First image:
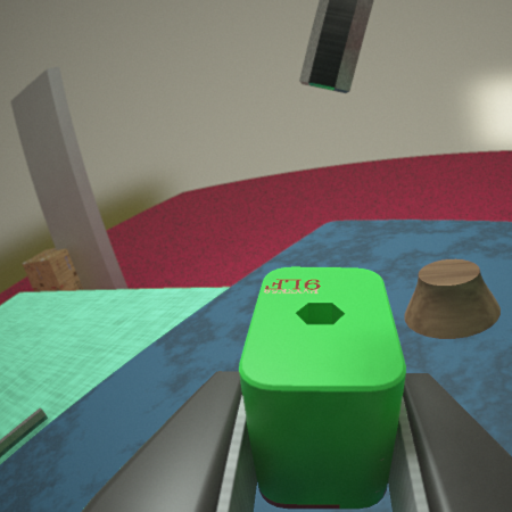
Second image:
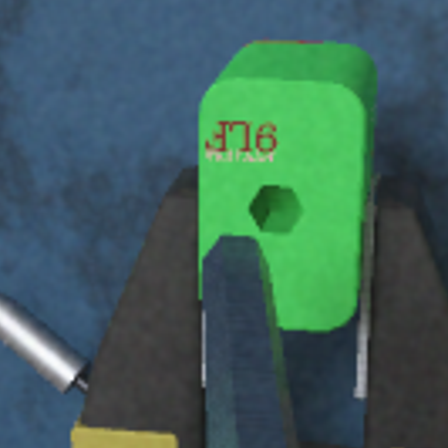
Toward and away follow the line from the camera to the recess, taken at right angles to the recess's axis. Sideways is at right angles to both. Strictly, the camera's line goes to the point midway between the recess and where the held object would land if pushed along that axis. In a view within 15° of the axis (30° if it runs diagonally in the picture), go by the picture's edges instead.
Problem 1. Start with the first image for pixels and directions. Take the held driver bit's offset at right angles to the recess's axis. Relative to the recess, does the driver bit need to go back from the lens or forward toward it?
Forward toward the lens, 5.5 mm.

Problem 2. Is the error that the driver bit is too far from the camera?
Yes

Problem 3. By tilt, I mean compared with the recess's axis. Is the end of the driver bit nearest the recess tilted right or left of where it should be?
left
